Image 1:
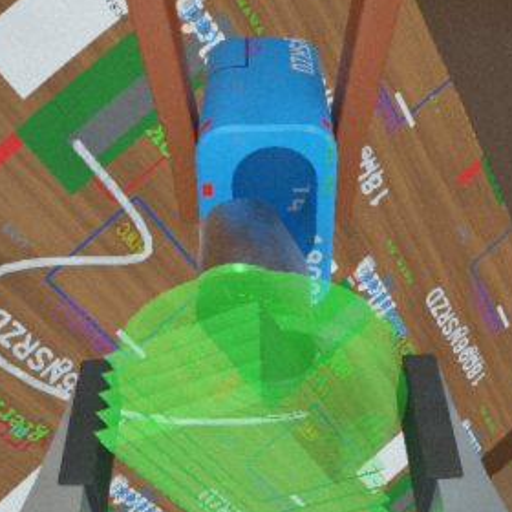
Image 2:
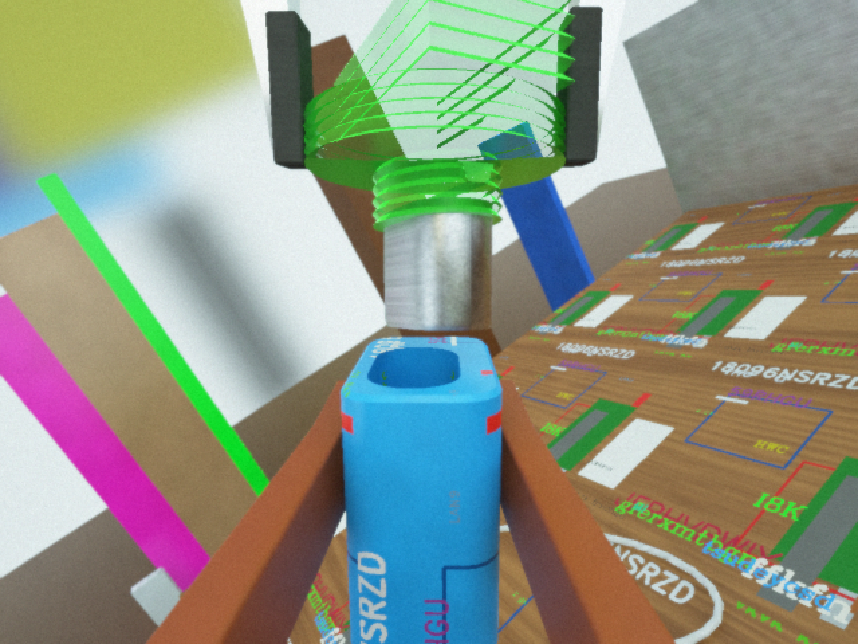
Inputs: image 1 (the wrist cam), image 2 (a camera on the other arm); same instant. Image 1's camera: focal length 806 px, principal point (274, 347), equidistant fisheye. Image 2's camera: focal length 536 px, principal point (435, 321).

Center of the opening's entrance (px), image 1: (274, 211)
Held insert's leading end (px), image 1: (256, 247)
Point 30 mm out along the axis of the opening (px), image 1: (279, 300)
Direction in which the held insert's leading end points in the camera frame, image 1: [-0.03, -0.78, 0.63]
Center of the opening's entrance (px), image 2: (415, 365)
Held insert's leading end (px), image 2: (435, 327)
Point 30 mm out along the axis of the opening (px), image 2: (413, 215)
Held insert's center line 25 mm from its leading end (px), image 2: (435, 207)
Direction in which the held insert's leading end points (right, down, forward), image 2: [0.01, 1.00, 0.04]
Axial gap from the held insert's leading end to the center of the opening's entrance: 7.0 mm
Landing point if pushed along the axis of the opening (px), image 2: (436, 359)
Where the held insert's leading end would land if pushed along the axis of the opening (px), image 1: (255, 228)

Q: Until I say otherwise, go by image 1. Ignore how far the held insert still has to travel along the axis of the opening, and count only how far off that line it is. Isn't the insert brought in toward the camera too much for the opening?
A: No

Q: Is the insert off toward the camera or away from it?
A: away

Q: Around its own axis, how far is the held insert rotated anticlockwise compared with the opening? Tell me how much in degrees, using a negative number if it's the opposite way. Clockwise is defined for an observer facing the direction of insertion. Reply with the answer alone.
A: 26

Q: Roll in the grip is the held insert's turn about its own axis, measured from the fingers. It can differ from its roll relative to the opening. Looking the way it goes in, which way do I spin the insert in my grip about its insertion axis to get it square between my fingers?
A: Clockwise

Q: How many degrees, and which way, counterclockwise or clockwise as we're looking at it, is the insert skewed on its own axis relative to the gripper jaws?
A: 26 degrees counterclockwise

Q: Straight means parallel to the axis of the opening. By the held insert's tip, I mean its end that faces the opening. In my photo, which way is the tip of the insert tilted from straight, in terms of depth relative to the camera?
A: Toward the camera

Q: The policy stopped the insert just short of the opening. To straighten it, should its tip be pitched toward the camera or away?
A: Its tip should be pitched away from the camera.

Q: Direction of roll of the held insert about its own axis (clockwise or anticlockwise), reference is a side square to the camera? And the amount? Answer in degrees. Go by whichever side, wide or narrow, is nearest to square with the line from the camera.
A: Anticlockwise, 26 degrees
